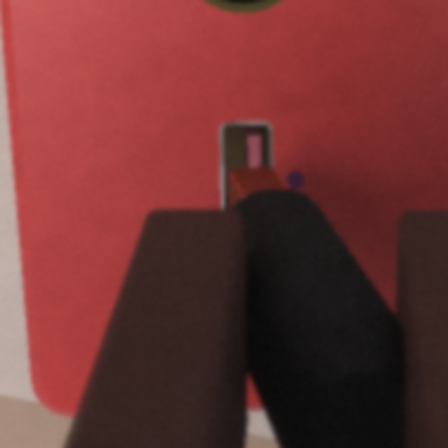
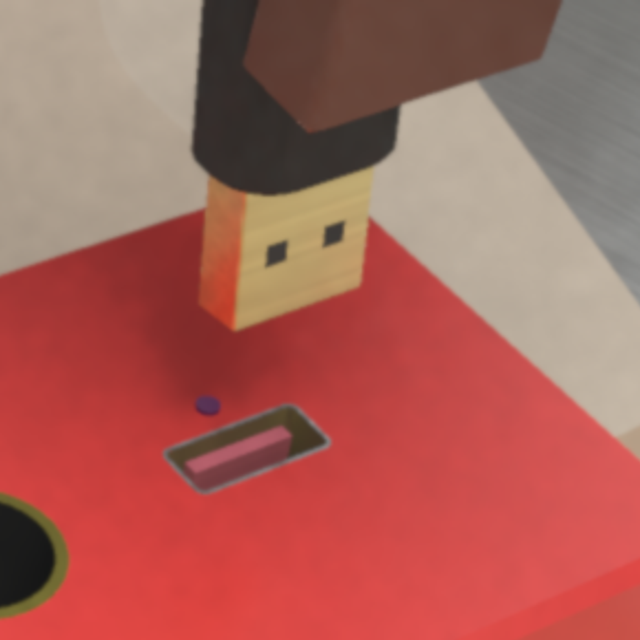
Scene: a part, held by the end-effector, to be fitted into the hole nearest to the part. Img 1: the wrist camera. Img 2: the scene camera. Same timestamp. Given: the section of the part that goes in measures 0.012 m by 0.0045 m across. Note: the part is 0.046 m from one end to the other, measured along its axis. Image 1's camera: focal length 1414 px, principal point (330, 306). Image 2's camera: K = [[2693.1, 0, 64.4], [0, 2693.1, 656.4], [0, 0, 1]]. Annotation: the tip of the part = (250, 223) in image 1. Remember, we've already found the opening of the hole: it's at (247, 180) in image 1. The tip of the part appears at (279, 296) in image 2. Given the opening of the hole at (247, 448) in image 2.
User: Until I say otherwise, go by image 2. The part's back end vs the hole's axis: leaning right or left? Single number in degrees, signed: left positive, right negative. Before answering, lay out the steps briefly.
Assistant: Tip at (279, 296)
10 mm back along its center line: (291, 177)
If it were straight, that would be at (302, 187)
The difference has a component of 13.2 px left
At about 13.97 px/mm, that's 13.2 / 13.97 = 0.9 mm
Its back end leans asin(0.9 / 10) = 5° that way, so its tip points right
Answer: 5

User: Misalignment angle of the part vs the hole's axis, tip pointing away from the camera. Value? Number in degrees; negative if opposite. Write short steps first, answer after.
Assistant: Tip at (279, 296)
10 mm back along its center line: (291, 177)
If it were straight, that would be at (302, 187)
The difference has a component of 8.0 px away from the camera
At about 8.18 px/mm, that's 8.0 / 8.18 = 1.0 mm
Its back end leans asin(1.0 / 10) = 6° that way, so its tip points toward the camera
Answer: -6

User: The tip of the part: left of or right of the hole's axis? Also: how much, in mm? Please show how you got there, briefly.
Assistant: Tip at (279, 296), hole at (247, 448)
Gap along the axis ≈ 15.3 mm
Pushed straight in, it lands at (246, 450)
Its miss has a component of 0.0 px left
Scale that way ≈ 12.79 px/mm
Offset = 0.0 / 12.79 = 0.0 mm
Answer: 0.0 mm
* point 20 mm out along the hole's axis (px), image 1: (254, 241)
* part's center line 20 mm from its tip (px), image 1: (290, 297)
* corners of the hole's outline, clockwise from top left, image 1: (222, 125), (269, 124), (270, 233), (225, 234)
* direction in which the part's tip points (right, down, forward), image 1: [-0.22, -0.37, 0.90]
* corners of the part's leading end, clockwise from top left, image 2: (196, 305), (323, 261), (361, 288), (233, 334)
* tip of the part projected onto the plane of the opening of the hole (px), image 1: (245, 178)
